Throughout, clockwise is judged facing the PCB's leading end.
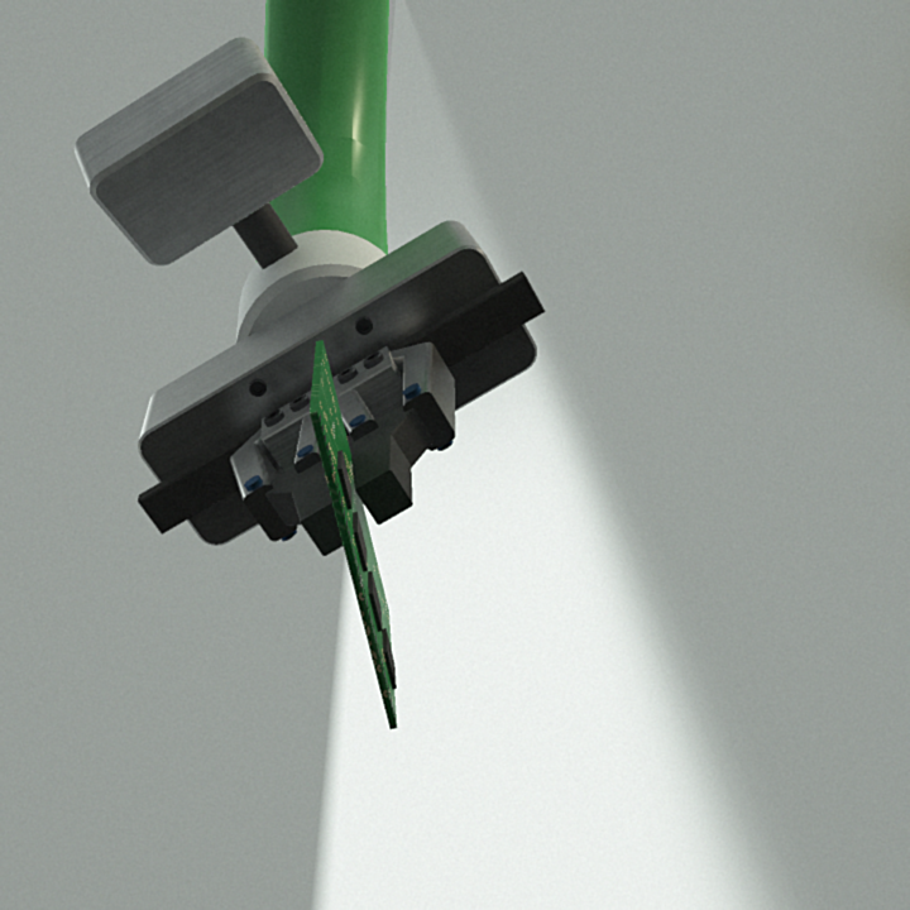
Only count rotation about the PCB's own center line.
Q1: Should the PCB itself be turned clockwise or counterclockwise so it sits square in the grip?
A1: Counterclockwise
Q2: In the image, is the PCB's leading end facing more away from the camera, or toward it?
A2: Toward
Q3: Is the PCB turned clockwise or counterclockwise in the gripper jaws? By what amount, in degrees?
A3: Clockwise, 18°
